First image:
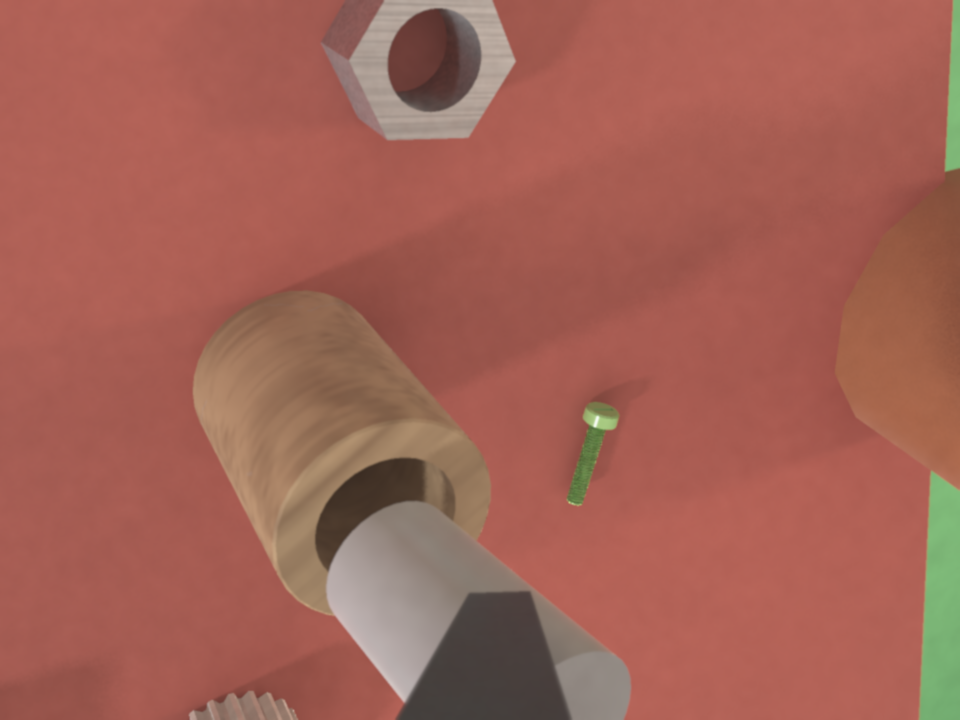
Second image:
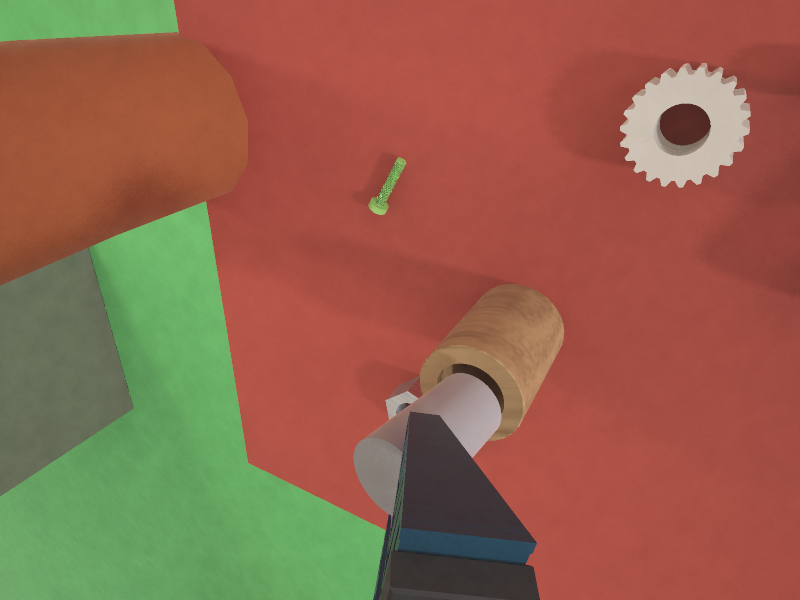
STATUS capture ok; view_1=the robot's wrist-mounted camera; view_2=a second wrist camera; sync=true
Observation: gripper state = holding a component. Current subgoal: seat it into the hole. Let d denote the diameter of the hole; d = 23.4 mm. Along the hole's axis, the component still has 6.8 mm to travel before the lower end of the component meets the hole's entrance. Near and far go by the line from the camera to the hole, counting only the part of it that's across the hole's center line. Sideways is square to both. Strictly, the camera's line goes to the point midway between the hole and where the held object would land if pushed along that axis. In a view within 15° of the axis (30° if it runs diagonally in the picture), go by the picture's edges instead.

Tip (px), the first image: (391, 565)
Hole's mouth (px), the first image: (387, 522)
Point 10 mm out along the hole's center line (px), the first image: (412, 560)
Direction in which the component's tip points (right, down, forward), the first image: [-0.58, -0.40, 0.71]
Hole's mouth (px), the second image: (469, 395)
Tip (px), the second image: (469, 405)
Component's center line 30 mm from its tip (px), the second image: (411, 458)
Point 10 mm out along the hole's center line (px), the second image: (456, 413)
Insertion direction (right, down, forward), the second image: [0.48, -0.41, 0.77]
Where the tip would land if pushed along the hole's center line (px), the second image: (477, 393)
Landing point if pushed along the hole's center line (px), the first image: (374, 539)

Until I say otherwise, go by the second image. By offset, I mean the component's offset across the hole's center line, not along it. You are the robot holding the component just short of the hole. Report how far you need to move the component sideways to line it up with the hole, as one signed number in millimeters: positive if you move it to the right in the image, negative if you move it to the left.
-2 mm

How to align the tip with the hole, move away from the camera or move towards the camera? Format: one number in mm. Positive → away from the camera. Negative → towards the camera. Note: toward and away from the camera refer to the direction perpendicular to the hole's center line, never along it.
3

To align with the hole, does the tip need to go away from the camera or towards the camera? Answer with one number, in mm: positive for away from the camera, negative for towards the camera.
3

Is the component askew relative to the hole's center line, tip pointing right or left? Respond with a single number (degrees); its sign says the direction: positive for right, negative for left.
9

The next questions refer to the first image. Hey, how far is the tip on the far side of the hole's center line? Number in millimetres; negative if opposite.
1

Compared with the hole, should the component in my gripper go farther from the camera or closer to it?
It should go closer to the camera.
